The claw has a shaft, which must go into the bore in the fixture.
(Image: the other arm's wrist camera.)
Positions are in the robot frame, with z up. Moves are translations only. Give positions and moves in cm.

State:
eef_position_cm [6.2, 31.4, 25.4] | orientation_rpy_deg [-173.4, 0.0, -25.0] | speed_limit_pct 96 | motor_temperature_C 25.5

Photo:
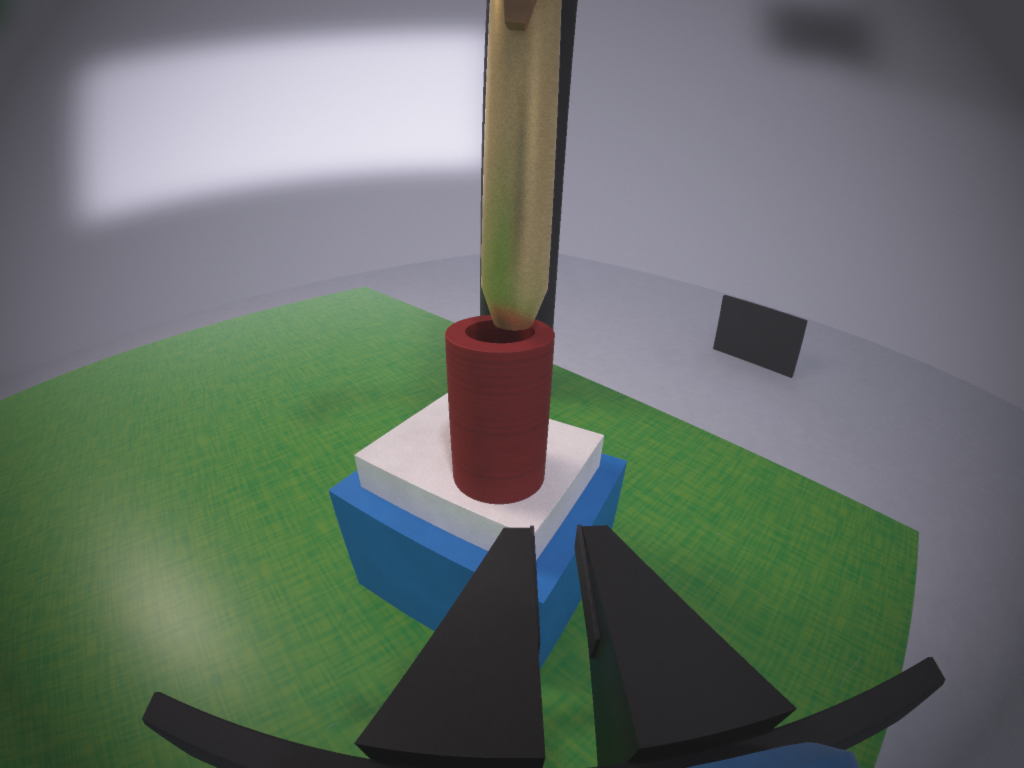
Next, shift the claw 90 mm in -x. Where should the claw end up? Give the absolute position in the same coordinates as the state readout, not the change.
[-2.8, 31.4, 25.4]
